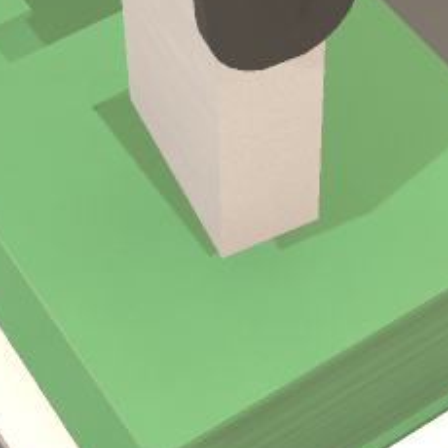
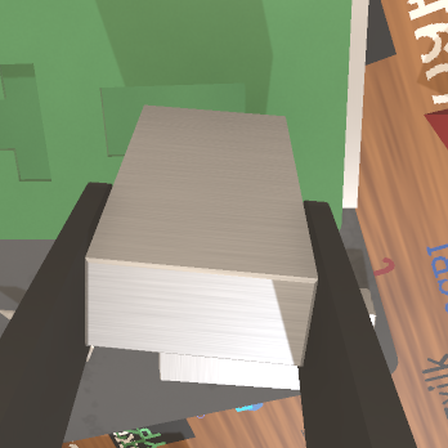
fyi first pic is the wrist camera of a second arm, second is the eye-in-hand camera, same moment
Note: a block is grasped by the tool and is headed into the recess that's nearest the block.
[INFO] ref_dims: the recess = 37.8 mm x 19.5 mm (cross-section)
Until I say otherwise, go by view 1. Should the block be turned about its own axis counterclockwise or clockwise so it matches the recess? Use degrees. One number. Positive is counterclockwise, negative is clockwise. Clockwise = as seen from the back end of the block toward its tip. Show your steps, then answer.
Across its tip, its midline runs from [177, 176] to [264, 142]
Matched to the recess, that would run from [180, 180] to [261, 138]
So it's rolled about 7° clockwise
=> +7

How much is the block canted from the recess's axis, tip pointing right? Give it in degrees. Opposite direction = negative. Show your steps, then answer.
Tip at [221, 159]
20 mm back along its center line: [219, 77]
If it were straight, that would be at [216, 75]
The difference has a component of 2.1 px right
At about 6.66 px/mm, that's 2.1 / 6.66 = 0.3 mm
Its back end leans asin(0.3 / 20) = 1° that way, so its tip points left
=> -1

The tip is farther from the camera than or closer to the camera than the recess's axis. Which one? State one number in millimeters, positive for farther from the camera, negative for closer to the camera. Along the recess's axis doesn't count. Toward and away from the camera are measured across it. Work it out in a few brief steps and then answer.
View 1: tip at [221, 159], recess at [198, 153]
View 2: tip at [211, 140], recess at [173, 121]
Let g be the gap along the axis, d the offset away from view 1's camera, and s the offset to the right in view 1
s ≈ 3.7 mm
In view 1 it looks -1.3 mm out along the axis: 0.63 g + 0.77 d - 0.01 s = -1.3
In view 2 it looks 10.6 mm across the axis (right is positive): -0.99 d + 0.15 s = 10.6
Solving: g = 10.4 mm, d = -10.1 mm
=> -10.1

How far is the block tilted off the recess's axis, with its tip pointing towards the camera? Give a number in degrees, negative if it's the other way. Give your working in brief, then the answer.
If it were straight, the block would be seen about 39° from end-on
It's seen about 38° from end-on
Its back end leans 39 - 38 = 1° closer to the camera, so its tip points farther from the camera
=> -1

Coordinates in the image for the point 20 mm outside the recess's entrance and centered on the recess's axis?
[192, 72]

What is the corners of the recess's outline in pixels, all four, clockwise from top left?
[91, 106], [188, 59], [311, 201], [209, 257]

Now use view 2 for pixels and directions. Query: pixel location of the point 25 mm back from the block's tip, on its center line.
[208, 181]

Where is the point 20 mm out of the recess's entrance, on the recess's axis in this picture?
[164, 149]

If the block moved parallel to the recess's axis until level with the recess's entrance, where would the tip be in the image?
[214, 126]

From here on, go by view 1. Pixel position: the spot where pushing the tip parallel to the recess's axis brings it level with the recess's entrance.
[223, 200]
